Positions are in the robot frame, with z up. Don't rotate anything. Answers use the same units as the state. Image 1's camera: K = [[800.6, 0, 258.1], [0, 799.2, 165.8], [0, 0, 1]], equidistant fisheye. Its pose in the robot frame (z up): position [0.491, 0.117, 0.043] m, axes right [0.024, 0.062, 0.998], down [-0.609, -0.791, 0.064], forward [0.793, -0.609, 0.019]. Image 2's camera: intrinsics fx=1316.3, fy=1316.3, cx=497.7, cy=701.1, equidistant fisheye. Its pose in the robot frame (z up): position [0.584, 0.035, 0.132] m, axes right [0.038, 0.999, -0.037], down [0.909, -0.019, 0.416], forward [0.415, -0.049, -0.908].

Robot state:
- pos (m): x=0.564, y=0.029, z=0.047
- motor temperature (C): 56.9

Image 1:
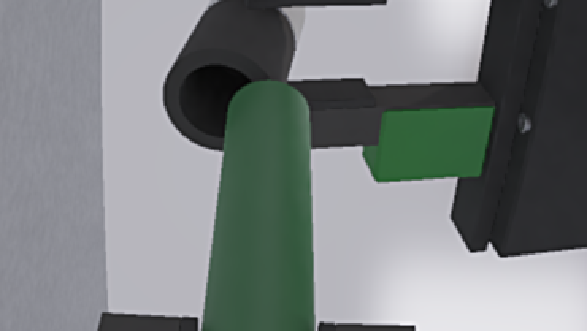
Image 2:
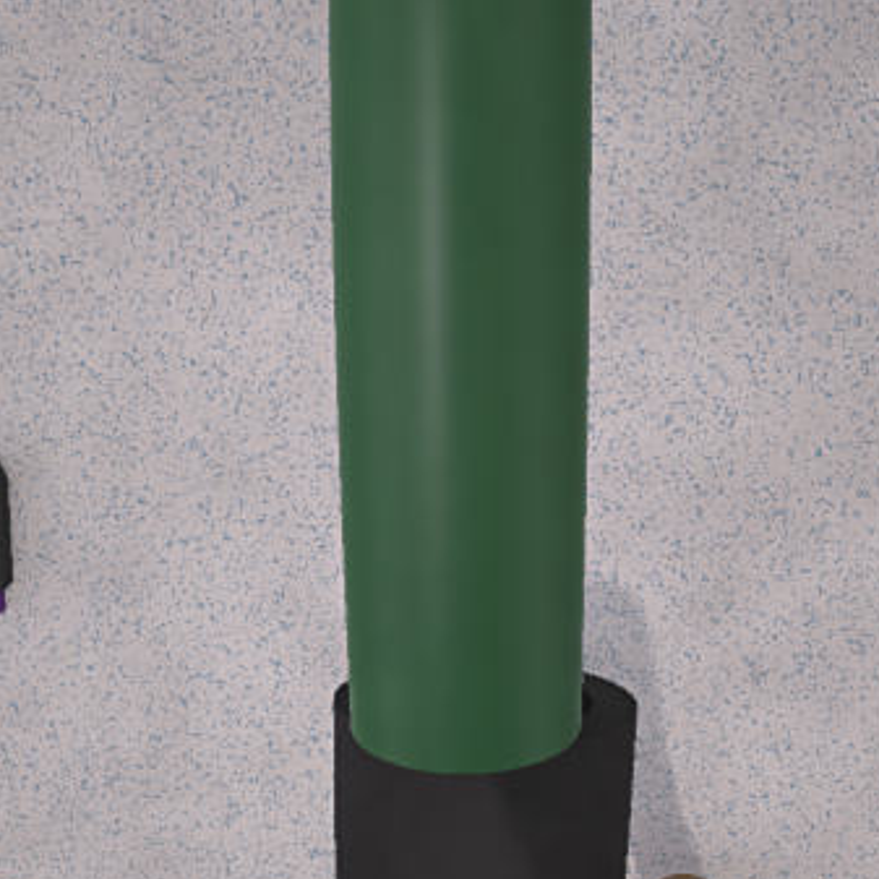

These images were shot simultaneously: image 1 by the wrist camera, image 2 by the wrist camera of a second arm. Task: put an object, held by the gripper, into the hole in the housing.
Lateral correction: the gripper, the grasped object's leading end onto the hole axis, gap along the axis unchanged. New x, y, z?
x=0.566, y=0.030, z=0.037
